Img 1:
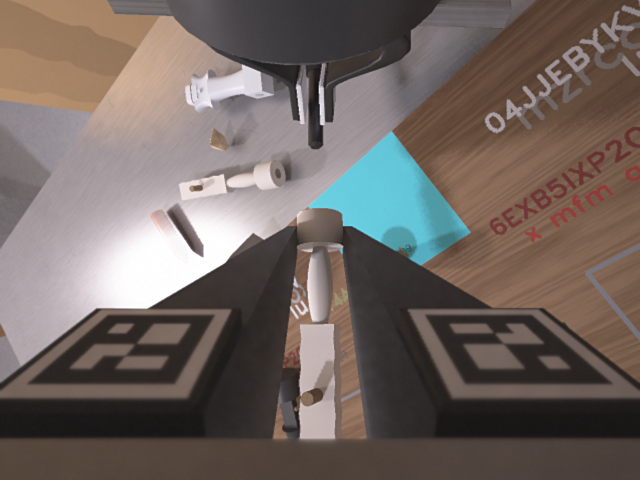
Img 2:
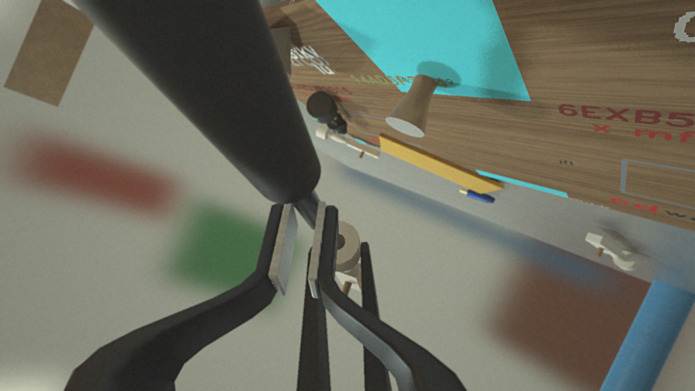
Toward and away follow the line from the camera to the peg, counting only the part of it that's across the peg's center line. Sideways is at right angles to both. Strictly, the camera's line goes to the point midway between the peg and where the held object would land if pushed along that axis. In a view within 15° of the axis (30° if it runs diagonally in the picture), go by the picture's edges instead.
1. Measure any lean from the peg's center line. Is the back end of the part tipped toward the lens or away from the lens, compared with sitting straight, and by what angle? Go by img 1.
Toward the lens, 5°

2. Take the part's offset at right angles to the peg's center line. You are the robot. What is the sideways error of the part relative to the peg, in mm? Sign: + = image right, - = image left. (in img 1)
+1.7 mm

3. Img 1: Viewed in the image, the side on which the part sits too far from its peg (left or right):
Right
